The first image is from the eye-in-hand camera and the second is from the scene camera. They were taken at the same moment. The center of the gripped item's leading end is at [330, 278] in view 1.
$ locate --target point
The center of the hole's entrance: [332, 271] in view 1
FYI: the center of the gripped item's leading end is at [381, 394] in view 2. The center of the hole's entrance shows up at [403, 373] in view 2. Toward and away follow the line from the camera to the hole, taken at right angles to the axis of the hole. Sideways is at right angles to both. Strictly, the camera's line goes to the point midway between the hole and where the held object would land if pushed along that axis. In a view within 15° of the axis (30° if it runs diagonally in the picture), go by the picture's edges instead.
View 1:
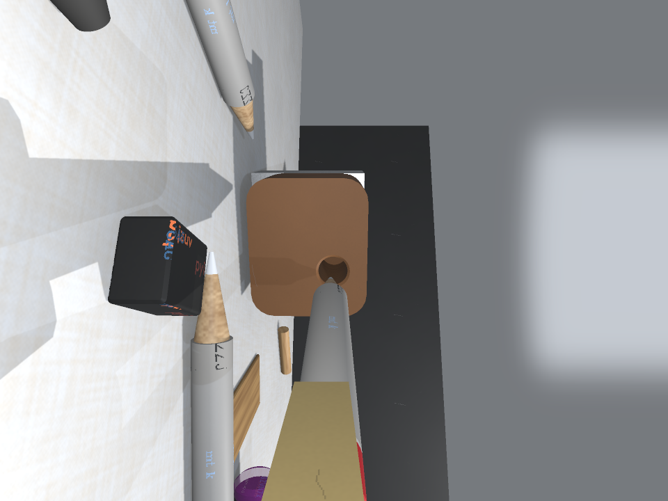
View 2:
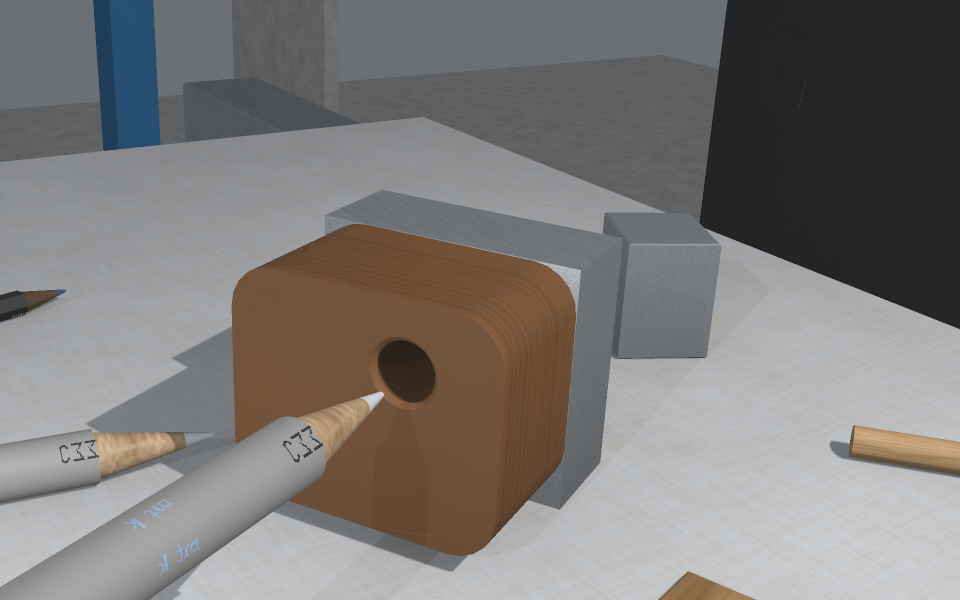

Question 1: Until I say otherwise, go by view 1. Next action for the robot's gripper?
Shift the gripped item 0.8 mm right. Then push it straight in.
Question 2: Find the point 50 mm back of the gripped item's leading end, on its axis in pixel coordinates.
[329, 317]
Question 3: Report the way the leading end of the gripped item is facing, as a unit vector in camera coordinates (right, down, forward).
[0.00, -0.22, 0.98]
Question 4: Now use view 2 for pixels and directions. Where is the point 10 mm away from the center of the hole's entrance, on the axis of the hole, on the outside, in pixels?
[379, 390]
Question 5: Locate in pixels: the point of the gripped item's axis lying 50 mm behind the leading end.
[229, 494]
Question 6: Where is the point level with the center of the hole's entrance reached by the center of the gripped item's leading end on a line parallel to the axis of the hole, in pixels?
[404, 377]
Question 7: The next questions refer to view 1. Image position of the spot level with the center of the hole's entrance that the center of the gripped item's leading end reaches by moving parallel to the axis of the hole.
[331, 272]
